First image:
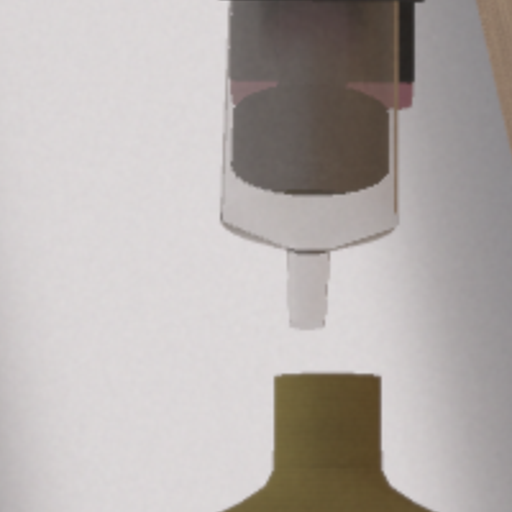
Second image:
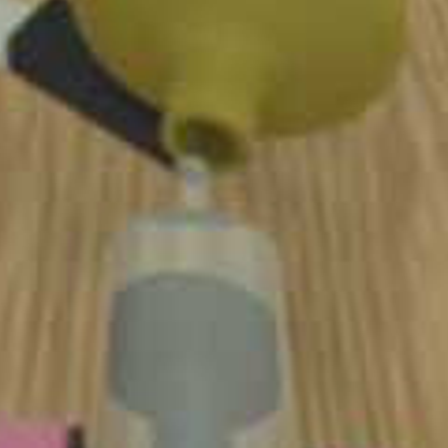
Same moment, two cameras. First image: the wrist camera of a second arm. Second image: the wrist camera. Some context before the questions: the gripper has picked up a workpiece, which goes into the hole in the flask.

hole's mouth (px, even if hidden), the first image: (327, 376)
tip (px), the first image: (307, 325)
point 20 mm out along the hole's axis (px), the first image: (327, 186)
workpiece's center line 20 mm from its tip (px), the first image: (310, 146)
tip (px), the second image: (191, 167)
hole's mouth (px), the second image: (205, 143)
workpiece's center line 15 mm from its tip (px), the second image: (192, 297)
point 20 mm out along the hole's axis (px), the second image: (176, 304)
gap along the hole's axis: 5.2 mm
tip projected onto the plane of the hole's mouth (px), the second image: (198, 129)
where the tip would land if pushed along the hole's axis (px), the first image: (306, 375)
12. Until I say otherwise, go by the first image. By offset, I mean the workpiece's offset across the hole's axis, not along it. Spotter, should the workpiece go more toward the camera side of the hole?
No
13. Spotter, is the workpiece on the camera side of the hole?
Yes
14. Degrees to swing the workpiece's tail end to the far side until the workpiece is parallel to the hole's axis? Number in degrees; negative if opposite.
-10
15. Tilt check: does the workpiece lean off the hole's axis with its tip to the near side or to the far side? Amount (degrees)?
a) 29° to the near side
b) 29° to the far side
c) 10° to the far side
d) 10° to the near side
d
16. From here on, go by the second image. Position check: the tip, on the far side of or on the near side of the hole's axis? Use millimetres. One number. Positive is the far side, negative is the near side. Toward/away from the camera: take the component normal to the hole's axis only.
-2.0
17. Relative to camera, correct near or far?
Far
